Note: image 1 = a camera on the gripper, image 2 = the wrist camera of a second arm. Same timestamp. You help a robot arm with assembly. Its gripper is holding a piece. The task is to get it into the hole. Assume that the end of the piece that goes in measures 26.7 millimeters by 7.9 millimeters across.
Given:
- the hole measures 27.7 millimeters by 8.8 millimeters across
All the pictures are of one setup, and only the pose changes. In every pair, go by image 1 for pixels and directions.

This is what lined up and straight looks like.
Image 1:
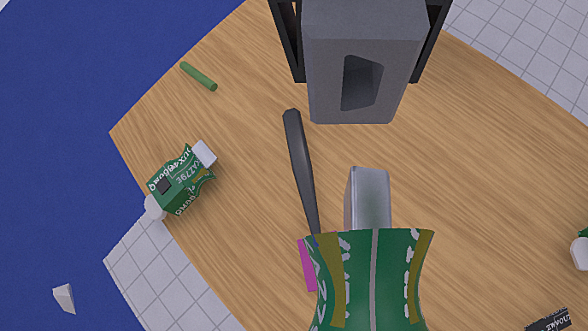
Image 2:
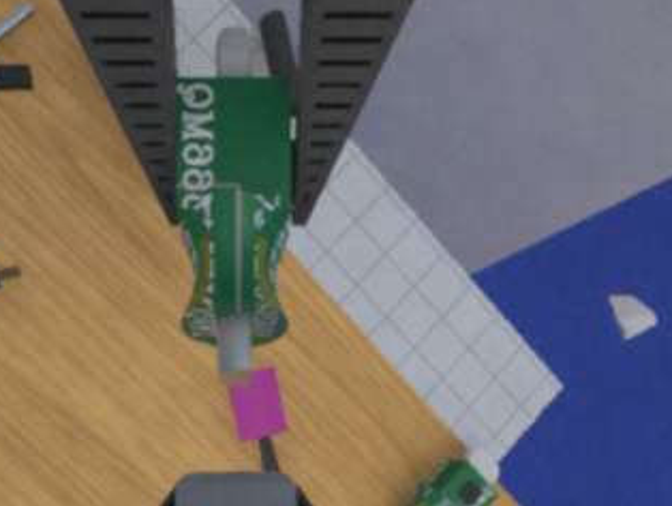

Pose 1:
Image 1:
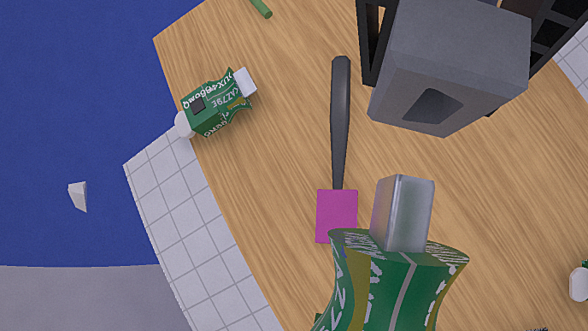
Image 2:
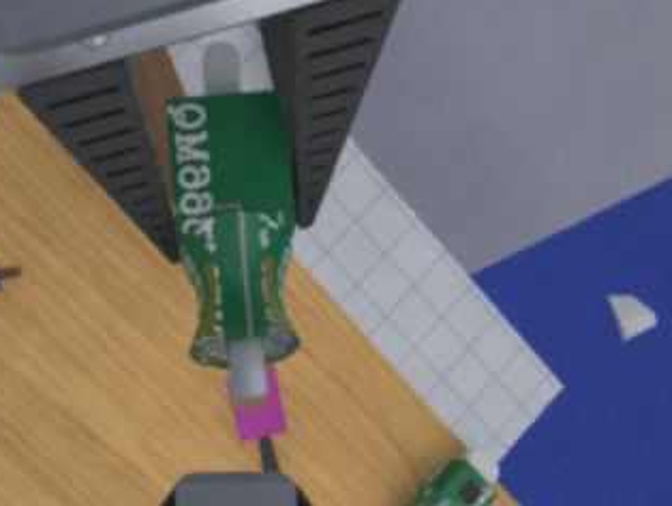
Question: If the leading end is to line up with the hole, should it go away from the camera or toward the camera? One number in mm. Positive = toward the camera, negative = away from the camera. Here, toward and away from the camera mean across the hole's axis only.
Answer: -5.5
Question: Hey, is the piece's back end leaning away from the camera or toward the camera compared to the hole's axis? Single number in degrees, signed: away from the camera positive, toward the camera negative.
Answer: 1.2
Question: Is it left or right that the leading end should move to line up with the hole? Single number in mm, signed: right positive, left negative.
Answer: 2.4
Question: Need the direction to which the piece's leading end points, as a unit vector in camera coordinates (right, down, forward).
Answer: [0.17, -0.96, 0.21]

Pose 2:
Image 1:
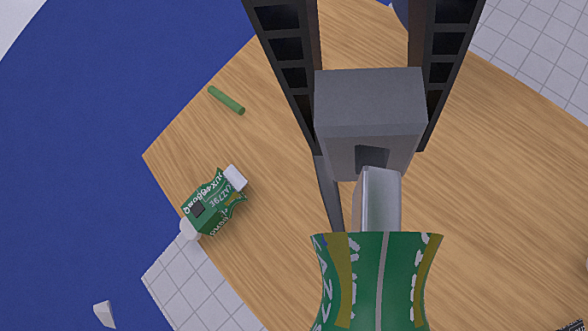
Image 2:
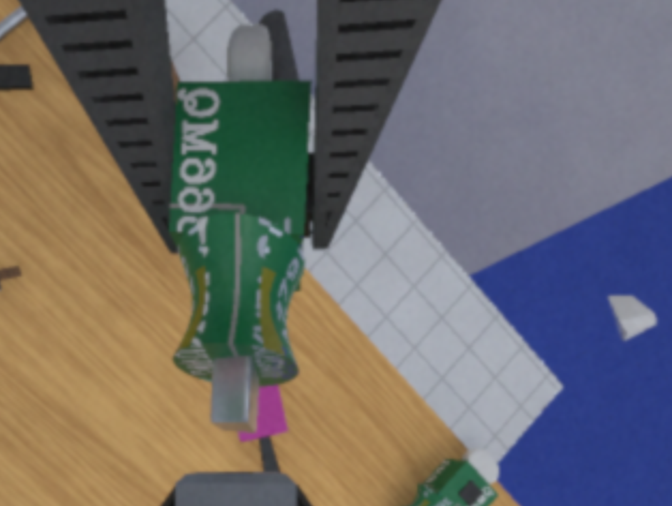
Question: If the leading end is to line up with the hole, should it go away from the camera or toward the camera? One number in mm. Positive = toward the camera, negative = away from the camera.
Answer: -17.9
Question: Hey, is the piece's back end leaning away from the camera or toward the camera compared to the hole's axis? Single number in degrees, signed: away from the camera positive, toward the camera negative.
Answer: 0.7
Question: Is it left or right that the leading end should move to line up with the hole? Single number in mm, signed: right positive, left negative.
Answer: -0.7
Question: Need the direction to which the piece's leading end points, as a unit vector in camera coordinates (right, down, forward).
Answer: [0.05, -0.92, 0.39]

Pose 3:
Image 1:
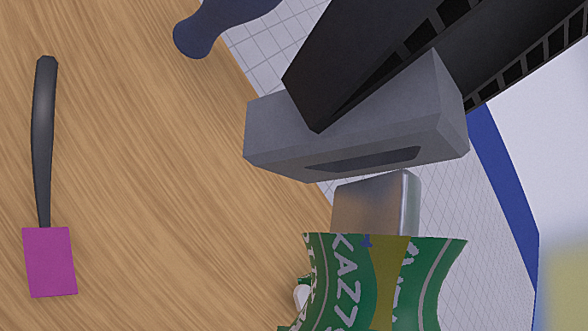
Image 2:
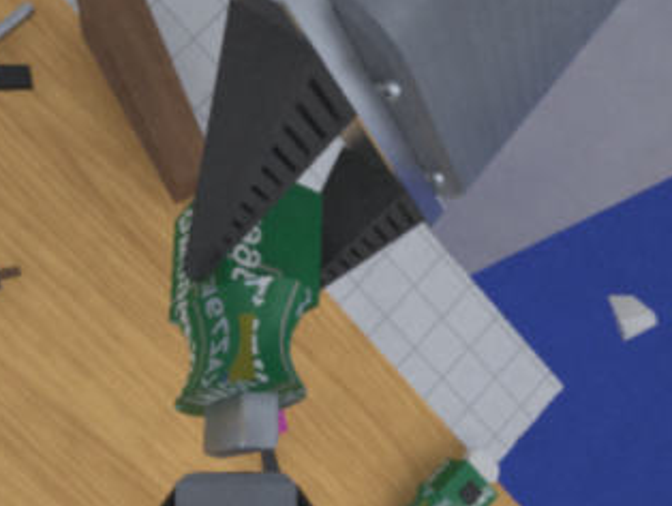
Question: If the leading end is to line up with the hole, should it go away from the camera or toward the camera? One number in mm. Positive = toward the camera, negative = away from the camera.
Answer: -1.1
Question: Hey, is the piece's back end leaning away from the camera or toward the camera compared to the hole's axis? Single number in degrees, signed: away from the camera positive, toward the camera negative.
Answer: 0.7
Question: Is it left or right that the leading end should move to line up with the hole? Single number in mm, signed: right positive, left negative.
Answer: -2.8
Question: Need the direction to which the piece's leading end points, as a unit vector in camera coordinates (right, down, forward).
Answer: [0.12, -0.92, 0.38]

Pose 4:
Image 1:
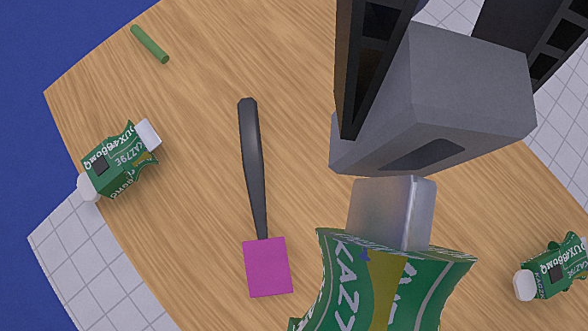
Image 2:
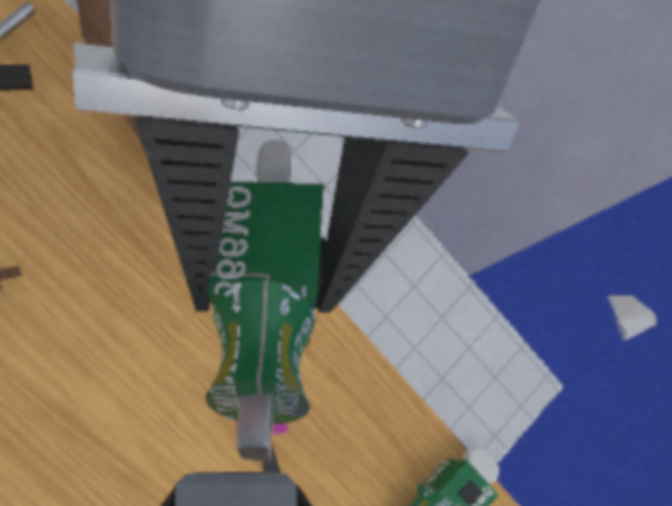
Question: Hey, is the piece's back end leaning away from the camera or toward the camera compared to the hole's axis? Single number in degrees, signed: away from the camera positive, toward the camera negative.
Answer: 4.6
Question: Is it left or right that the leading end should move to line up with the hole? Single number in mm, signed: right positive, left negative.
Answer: 5.1
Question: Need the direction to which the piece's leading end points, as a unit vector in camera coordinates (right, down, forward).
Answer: [0.17, -0.96, 0.24]
